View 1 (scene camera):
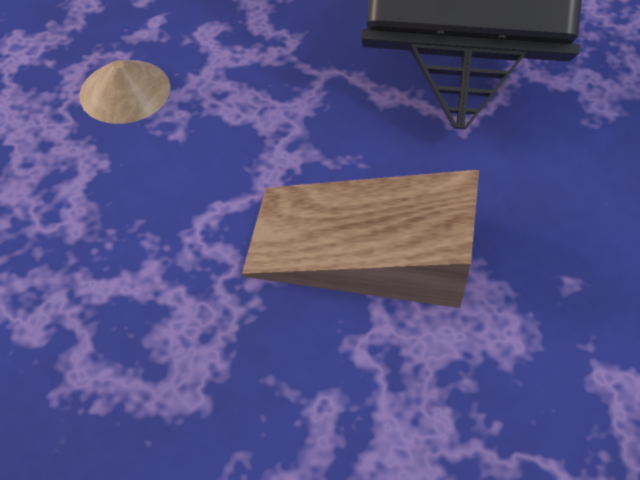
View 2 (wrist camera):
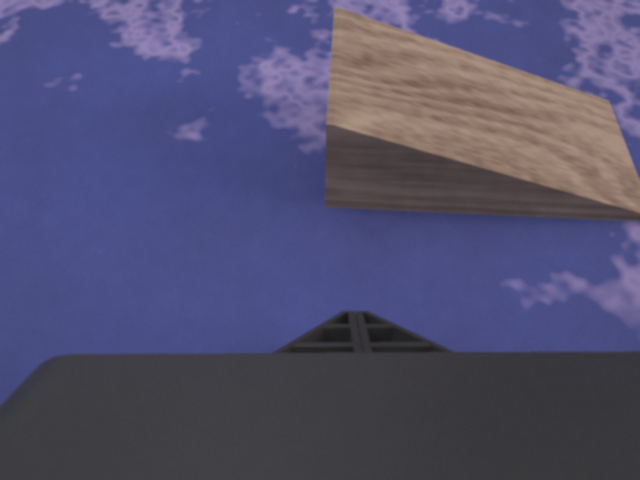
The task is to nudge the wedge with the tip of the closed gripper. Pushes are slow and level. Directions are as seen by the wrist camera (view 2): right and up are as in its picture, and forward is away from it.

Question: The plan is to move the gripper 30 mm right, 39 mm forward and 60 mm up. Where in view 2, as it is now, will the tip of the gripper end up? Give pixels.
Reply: (431, 140)

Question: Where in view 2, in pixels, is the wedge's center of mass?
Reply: (440, 125)

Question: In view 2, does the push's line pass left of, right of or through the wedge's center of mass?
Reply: Through it

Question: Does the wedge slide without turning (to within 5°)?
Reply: Yes.
